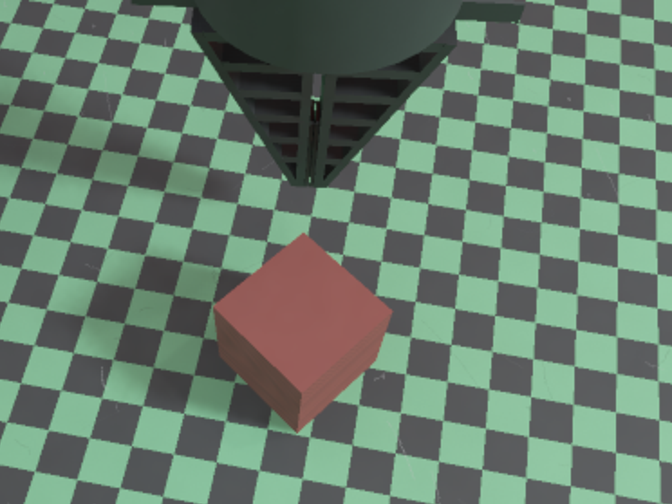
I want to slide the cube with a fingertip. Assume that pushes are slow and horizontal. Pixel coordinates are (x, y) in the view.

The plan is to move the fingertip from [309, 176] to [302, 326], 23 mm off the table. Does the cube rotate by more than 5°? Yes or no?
No

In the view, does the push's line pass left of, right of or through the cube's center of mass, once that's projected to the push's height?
Through it

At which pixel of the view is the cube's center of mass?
[300, 335]
